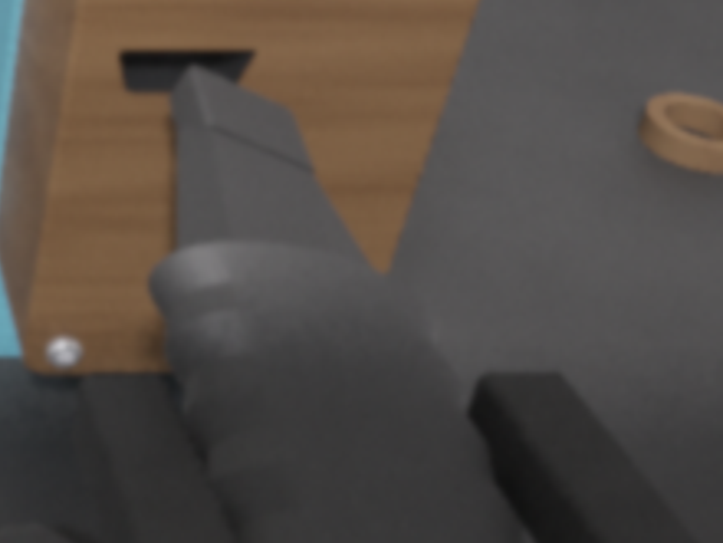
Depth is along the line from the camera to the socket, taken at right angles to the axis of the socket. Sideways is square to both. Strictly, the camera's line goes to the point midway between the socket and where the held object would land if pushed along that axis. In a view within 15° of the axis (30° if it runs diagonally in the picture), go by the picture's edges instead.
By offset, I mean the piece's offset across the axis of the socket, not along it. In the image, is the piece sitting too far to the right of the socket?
Yes

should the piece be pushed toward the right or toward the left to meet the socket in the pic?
toward the left

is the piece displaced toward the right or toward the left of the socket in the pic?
toward the right

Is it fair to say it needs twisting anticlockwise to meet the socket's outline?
Yes

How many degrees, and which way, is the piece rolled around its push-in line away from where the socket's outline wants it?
30° clockwise.

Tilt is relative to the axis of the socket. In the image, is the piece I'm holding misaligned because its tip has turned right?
Yes

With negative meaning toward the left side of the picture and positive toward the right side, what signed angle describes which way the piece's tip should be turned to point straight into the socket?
-8°

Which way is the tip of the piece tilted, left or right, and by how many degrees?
Right, 8 degrees

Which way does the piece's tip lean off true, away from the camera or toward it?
Toward

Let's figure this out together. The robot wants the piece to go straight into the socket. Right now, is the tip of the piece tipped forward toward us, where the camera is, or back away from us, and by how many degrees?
Forward toward us, 12 degrees.

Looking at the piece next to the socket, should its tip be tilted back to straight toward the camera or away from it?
Its tip should be tilted back away from the camera.
